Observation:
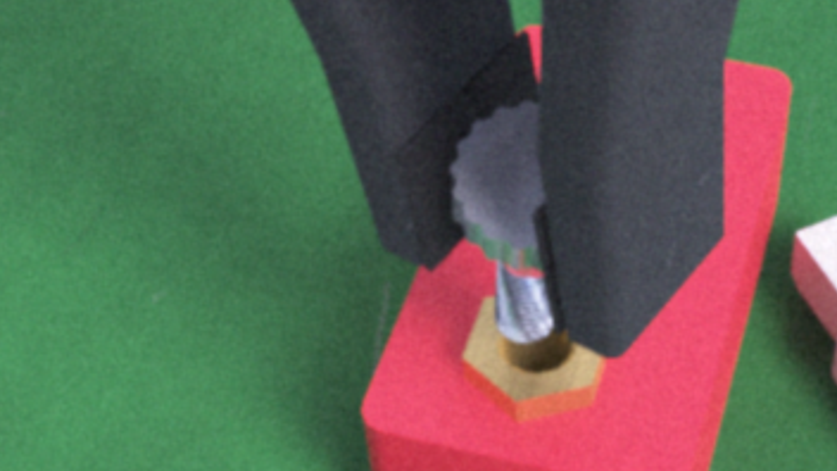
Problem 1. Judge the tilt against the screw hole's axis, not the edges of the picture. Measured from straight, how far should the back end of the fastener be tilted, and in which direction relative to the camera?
13.1°, away from the camera
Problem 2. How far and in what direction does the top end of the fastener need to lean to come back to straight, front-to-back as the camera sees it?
13.1° away from the camera
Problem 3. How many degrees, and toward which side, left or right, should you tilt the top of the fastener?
2.8 degrees, left
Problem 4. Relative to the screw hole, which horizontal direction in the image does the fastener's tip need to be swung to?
Right
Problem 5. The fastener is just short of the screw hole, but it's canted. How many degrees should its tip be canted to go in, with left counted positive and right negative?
-2.8°
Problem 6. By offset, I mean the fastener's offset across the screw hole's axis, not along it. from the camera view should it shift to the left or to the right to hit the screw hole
to the right
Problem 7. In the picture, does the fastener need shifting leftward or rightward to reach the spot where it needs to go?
It needs shifting rightward.
